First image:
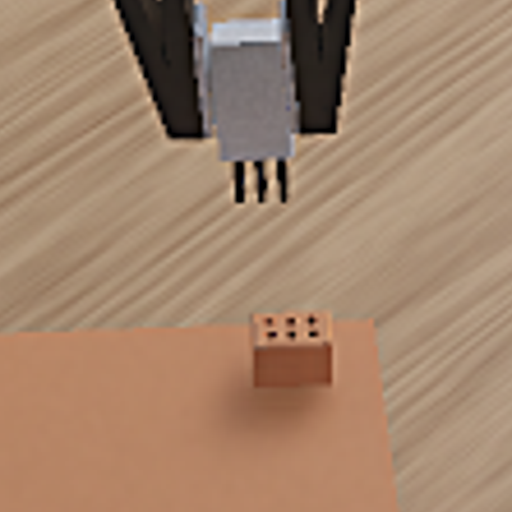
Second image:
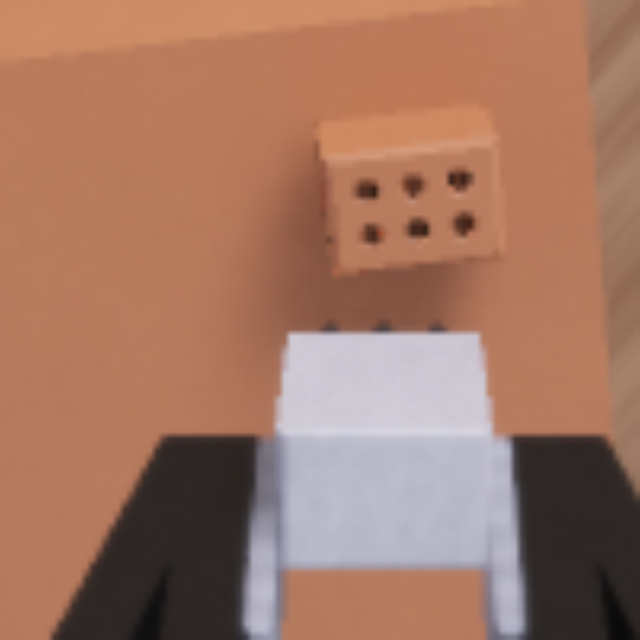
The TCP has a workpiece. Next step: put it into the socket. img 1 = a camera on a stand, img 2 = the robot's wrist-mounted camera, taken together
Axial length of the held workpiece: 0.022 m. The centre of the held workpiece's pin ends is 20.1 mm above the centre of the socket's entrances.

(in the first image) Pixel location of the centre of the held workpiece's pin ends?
(262, 195)
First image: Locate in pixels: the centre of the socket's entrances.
(291, 327)
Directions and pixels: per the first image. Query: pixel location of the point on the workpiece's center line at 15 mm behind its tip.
(252, 82)
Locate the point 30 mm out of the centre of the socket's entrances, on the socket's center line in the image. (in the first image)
(290, 123)
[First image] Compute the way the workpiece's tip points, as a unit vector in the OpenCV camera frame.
[0.11, 0.87, 0.48]
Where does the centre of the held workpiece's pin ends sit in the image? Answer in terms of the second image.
(384, 359)
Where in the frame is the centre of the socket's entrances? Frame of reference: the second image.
(415, 209)
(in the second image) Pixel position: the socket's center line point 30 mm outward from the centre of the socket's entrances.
(474, 428)
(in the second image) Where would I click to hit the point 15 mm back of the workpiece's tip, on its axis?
(384, 452)
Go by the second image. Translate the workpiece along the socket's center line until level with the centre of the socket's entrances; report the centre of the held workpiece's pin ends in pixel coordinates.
(355, 221)
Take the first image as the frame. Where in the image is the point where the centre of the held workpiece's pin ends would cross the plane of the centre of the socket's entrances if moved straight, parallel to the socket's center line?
(264, 330)
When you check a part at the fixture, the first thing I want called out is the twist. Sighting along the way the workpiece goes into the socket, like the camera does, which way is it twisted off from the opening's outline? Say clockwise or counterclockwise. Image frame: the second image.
clockwise
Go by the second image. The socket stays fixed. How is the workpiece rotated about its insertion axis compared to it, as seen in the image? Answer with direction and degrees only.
clockwise 6 degrees
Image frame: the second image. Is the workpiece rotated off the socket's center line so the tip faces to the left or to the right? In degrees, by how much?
3° right
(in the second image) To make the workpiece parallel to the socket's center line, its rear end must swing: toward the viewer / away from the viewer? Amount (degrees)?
8° away
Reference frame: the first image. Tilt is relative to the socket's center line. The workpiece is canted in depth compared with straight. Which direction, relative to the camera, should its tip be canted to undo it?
Away from the camera
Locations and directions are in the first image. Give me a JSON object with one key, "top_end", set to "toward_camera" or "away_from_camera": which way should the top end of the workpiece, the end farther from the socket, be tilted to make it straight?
{"top_end": "toward_camera"}
